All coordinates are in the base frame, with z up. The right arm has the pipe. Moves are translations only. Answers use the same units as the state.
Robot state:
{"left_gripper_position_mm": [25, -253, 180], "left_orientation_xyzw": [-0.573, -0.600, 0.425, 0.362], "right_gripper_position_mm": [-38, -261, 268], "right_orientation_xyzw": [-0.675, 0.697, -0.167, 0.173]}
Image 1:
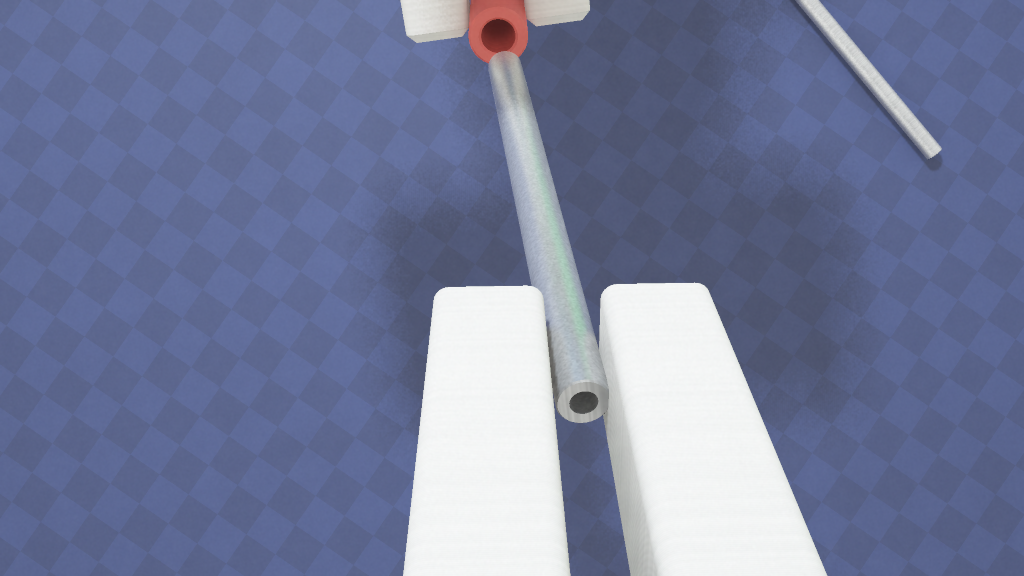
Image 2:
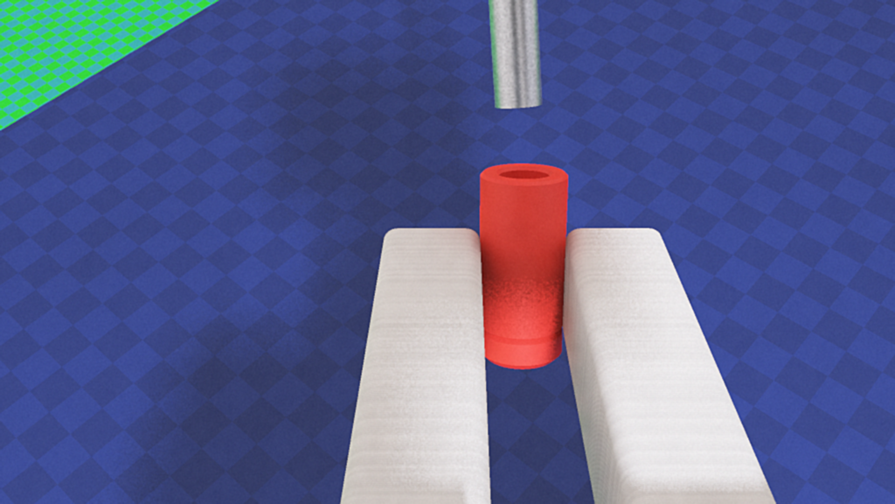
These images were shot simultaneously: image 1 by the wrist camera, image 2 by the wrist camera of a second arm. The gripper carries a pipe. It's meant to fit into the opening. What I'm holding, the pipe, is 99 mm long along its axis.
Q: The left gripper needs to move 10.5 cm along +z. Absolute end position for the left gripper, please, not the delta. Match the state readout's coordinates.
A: [25, -253, 285]

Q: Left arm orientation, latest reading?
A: [-0.573, -0.600, 0.425, 0.362]
